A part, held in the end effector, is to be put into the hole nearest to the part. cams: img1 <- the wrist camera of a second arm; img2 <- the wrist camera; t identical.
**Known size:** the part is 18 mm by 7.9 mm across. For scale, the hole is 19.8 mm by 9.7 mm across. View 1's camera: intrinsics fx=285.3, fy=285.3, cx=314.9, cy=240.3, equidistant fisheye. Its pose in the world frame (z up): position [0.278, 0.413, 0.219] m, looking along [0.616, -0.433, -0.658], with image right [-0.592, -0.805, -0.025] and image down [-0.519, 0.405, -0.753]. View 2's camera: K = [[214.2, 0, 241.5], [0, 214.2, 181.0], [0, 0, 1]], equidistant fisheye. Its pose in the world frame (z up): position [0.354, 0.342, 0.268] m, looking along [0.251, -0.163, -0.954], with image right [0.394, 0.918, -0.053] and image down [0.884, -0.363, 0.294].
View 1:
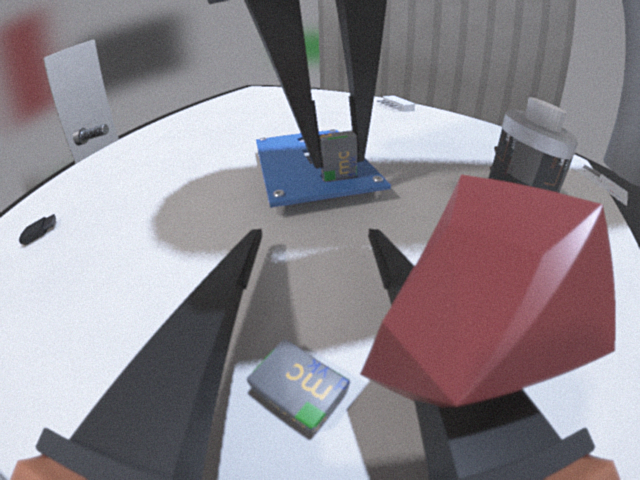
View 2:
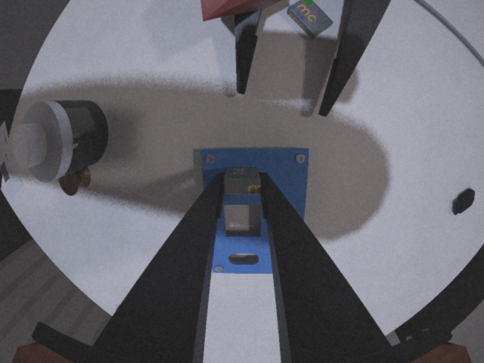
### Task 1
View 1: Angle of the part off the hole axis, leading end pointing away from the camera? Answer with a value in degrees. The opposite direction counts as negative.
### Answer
1
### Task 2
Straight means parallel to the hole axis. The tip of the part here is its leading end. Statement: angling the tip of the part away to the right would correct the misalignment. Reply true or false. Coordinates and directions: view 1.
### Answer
false
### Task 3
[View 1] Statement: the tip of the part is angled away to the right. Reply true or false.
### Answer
true
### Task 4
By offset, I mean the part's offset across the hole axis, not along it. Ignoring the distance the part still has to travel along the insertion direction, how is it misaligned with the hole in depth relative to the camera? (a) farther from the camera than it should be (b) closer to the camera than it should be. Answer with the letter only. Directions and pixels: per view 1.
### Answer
b
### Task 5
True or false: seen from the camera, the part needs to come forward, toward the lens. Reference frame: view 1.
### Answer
False
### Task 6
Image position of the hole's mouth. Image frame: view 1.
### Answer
(339, 176)
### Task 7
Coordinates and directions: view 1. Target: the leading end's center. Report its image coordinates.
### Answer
(339, 175)
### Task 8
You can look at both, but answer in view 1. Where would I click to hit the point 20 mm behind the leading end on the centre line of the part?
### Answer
(337, 141)
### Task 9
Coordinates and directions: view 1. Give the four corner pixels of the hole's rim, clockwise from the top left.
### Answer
(319, 174), (353, 170), (359, 177), (324, 182)
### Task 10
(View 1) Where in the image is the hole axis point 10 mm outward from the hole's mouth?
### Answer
(339, 159)
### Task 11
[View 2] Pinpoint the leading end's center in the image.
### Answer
(242, 173)
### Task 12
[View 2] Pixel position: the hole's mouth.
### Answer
(241, 175)
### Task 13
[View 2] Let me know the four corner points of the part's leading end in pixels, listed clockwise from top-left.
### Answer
(227, 168), (256, 168), (256, 179), (227, 179)
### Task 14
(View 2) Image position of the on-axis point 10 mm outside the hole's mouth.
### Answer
(240, 180)
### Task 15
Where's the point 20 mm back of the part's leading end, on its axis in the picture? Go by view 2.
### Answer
(242, 184)
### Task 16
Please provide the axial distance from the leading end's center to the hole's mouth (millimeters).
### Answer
0.6 mm
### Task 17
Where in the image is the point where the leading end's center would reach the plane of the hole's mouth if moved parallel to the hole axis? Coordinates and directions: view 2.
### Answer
(242, 173)
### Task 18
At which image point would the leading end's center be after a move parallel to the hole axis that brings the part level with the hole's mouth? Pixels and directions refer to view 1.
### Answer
(339, 176)
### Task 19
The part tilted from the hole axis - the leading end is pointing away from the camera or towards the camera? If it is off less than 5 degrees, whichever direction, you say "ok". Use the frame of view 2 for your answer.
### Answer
ok
